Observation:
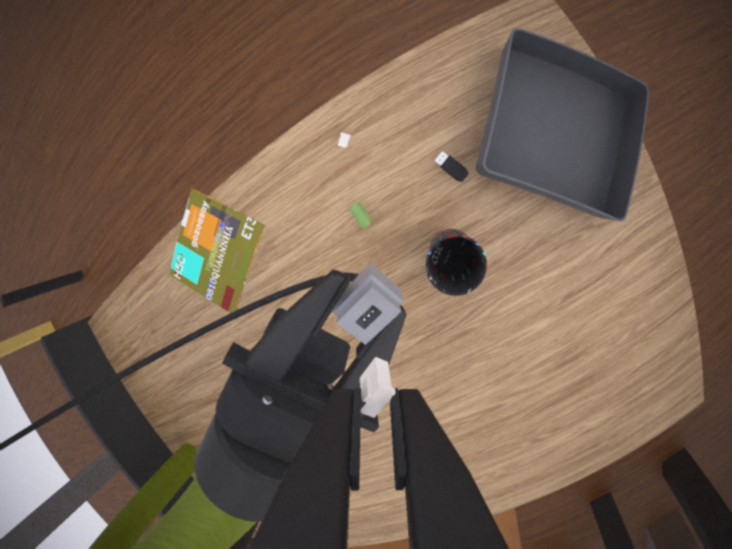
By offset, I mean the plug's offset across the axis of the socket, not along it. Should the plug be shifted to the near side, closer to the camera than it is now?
Yes
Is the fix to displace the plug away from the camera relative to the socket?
No
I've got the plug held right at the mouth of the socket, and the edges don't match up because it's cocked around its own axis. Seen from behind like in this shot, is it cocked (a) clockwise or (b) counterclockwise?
b
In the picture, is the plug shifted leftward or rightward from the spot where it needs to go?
It's shifted rightward.
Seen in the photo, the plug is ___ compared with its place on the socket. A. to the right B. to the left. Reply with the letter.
A
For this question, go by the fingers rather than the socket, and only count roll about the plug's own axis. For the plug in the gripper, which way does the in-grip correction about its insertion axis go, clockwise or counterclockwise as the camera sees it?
counterclockwise
